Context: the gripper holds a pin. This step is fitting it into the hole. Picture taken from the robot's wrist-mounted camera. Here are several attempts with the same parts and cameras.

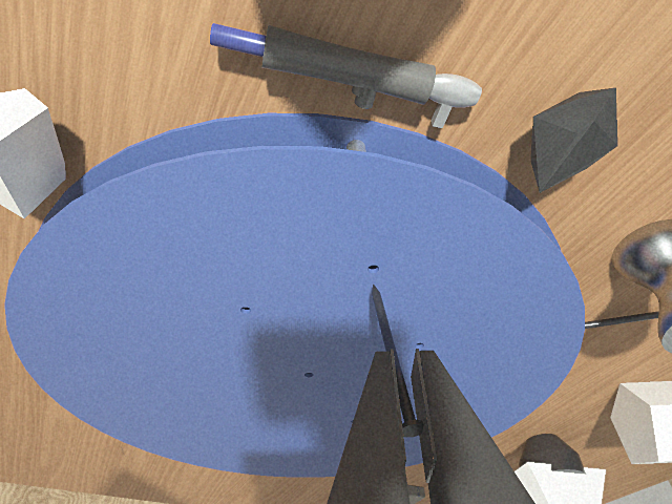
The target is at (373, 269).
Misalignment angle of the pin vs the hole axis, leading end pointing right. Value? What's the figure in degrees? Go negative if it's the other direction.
-7
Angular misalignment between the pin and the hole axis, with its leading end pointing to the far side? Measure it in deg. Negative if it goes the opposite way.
3
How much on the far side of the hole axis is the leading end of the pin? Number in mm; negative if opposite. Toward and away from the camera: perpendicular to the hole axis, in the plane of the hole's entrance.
3.3
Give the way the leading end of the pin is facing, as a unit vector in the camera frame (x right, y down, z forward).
[-0.13, -0.65, 0.75]
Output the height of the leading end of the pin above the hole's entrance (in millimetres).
2.9 mm

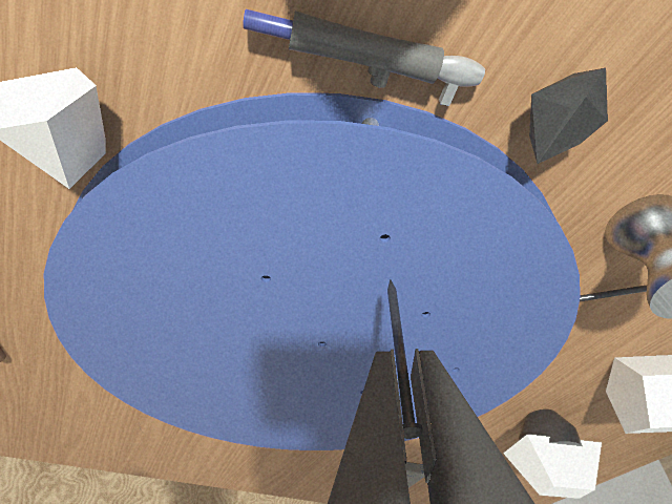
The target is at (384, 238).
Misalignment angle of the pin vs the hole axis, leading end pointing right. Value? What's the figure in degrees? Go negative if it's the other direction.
0
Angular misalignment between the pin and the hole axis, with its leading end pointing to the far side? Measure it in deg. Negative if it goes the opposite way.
0
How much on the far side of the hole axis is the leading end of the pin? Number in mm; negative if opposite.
0.0
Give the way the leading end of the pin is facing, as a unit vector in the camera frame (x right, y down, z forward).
[-0.01, -0.70, 0.71]
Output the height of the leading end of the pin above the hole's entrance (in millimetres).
17.3 mm

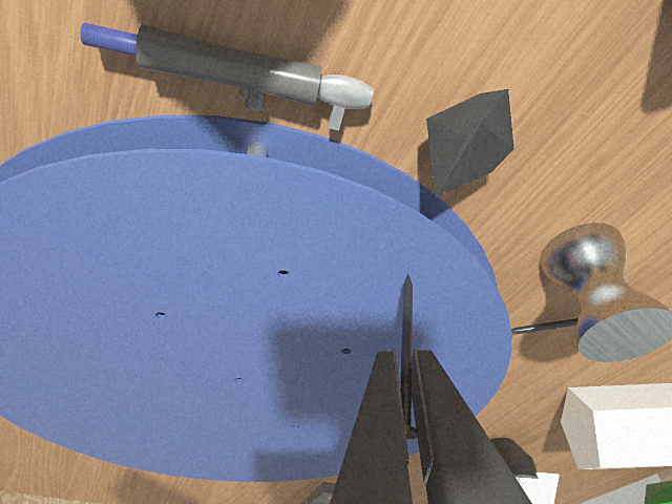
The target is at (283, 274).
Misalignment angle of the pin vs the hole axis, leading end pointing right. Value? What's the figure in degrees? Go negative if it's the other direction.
8
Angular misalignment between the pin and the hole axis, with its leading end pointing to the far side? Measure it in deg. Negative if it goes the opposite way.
-5
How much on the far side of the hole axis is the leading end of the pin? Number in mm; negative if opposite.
1.9
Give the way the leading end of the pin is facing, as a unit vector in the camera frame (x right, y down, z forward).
[0.12, -0.76, 0.64]
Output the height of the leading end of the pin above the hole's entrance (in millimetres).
0.2 mm

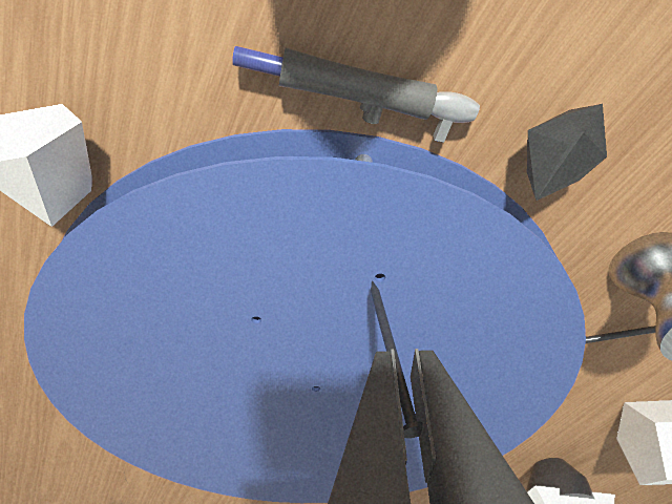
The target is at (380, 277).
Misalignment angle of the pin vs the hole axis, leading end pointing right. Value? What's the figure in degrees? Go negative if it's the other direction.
-7
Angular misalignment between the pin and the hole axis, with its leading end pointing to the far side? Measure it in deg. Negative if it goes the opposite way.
-5
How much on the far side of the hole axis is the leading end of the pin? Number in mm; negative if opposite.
-4.2
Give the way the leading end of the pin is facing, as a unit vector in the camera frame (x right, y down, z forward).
[-0.15, -0.69, 0.71]
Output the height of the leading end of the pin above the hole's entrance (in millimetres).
5.5 mm

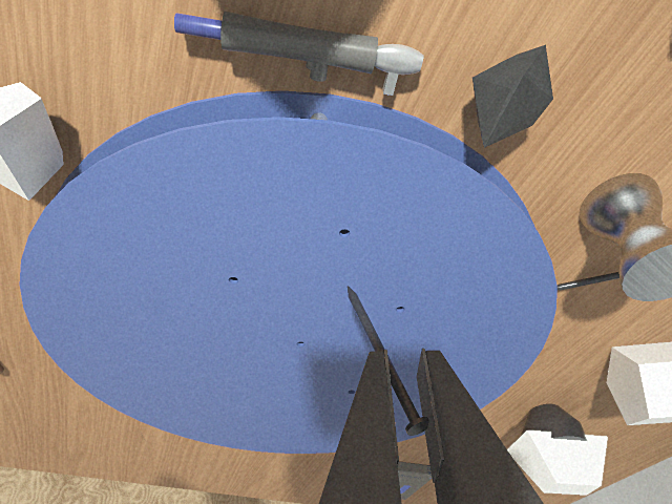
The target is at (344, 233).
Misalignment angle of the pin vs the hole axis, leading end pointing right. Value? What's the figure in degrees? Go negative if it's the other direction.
-19
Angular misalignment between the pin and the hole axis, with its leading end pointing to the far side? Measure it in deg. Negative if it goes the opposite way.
0
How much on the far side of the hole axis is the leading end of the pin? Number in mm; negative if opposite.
2.8
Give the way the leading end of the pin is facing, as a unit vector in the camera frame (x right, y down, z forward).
[-0.33, -0.64, 0.69]
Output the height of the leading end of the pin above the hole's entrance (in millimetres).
19.4 mm

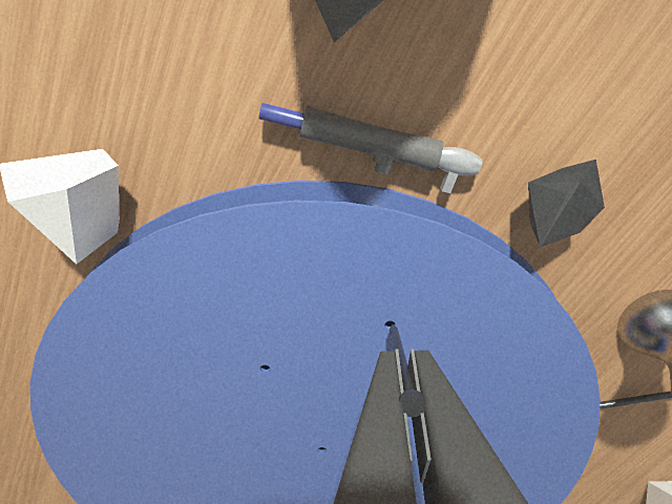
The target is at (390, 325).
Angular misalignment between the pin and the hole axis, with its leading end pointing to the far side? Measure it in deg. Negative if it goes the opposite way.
17
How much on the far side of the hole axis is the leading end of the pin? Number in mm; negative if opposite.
-0.8
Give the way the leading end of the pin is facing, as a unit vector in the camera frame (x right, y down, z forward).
[0.03, -0.21, 0.98]
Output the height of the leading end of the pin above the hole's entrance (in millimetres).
1.2 mm

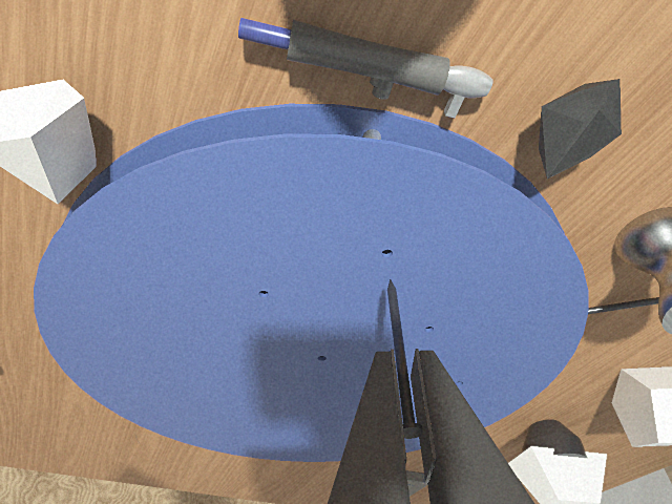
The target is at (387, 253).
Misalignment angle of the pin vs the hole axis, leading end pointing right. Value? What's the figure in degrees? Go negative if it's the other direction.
0
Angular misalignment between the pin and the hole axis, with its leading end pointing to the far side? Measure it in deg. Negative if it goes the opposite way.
0
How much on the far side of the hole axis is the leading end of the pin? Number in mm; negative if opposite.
0.3
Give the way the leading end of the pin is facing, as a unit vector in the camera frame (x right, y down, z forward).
[-0.02, -0.70, 0.71]
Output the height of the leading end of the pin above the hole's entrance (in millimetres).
10.2 mm

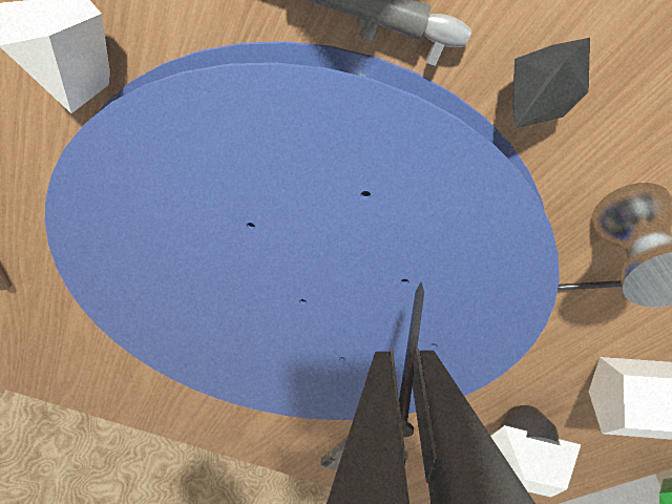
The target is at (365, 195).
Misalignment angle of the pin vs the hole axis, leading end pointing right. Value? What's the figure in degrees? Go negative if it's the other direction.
8
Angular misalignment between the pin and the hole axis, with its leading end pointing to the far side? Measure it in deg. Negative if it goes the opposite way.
1
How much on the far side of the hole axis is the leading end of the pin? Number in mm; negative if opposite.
8.7
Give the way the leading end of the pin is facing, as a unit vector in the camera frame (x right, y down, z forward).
[0.23, -0.67, 0.70]
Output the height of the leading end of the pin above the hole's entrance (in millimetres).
29.1 mm
